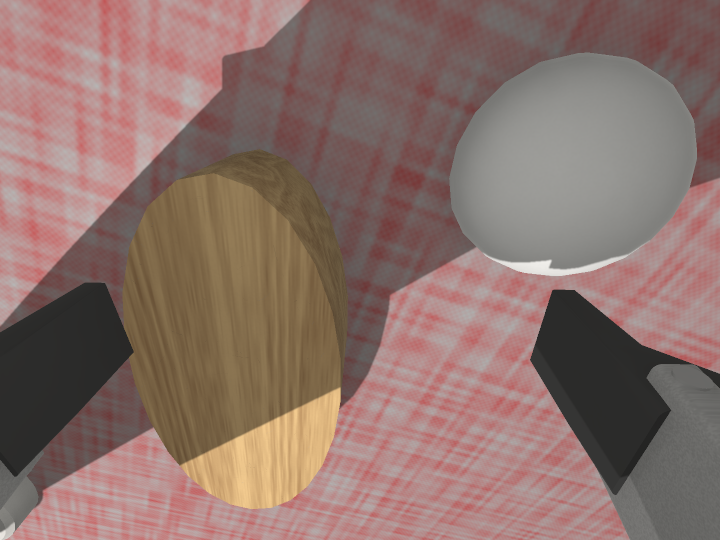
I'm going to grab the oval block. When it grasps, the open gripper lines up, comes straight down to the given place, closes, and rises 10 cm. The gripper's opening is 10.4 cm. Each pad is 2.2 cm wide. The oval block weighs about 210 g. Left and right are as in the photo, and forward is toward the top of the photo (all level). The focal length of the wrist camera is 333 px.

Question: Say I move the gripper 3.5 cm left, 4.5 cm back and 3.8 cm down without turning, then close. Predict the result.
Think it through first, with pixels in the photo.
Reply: Open fingertips: (135, 352) and (384, 357)
Their height above the table: 1.9 cm
Way in: clear.
The fingers overlap it by 2.1 cm from their tips.
Width at the pads: 7.3 cm
Once gripped, the pads press on it head-on.
Weight: about 210 g
Center of mass: (255, 354), 0.1 cm horizontally from the middle of where it's gripped
The pads can hold that.
Answer: It's held firmly, and lifts cleanly.

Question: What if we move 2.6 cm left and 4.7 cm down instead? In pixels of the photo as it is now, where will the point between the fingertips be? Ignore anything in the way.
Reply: (272, 244)

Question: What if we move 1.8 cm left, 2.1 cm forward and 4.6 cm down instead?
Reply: (287, 189)

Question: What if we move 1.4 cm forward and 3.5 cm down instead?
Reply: (337, 220)

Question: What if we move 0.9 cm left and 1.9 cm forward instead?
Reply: (283, 252)

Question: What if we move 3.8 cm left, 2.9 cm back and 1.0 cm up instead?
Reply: (186, 430)

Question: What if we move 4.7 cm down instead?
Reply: (341, 245)

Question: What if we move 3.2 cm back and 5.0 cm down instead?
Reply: (344, 310)
